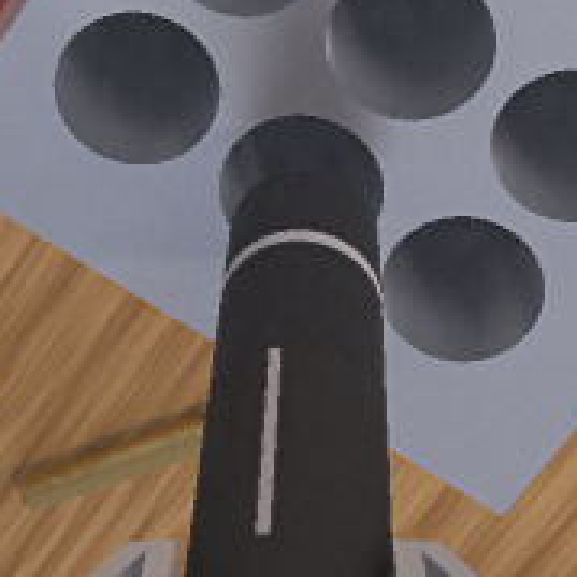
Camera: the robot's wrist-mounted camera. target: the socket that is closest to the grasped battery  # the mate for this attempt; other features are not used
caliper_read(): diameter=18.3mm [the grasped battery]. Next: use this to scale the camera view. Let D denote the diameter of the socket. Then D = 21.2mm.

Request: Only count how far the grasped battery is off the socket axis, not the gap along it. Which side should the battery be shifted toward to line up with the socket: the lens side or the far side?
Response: the lens side
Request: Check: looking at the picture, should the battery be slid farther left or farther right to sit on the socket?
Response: Farther left
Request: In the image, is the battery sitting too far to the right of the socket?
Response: Yes
